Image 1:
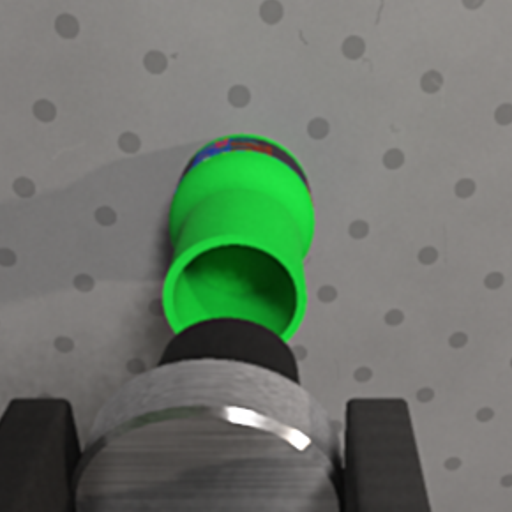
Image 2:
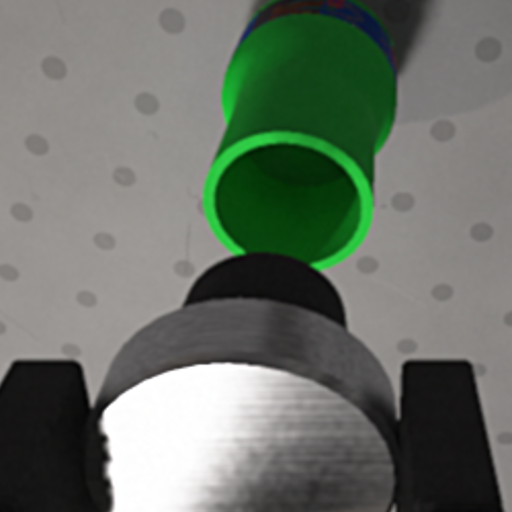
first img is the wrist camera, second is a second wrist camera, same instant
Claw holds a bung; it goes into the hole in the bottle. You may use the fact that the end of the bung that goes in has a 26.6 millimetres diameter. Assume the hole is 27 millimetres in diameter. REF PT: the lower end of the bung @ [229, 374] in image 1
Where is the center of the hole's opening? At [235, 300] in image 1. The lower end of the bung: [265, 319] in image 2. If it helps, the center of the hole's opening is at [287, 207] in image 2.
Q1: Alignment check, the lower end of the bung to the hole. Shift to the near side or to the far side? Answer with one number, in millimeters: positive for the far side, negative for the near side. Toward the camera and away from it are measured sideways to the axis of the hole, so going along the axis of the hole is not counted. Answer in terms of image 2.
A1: -1.1
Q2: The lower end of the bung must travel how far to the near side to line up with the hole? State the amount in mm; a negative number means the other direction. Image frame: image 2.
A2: 1.1
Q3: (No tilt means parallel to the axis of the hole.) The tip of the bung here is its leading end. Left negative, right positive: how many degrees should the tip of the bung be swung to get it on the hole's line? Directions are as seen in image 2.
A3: 1.9°
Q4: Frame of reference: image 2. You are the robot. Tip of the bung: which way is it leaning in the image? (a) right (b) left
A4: b
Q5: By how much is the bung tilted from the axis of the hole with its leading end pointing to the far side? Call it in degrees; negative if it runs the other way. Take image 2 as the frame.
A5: 4.4
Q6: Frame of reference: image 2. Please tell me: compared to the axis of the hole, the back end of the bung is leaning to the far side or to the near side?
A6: near side
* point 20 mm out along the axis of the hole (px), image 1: [231, 352]
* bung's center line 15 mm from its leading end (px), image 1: [219, 437]
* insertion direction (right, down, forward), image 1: [-0.05, -0.40, 0.91]
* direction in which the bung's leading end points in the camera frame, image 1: [0.00, -0.46, 0.89]
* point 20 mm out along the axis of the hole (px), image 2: [273, 278]
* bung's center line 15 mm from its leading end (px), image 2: [254, 392]
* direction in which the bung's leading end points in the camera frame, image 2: [0.00, -0.46, 0.89]
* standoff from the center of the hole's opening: 28.3 mm
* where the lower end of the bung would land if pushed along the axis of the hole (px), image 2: [287, 212]
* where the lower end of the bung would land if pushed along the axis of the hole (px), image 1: [236, 295]
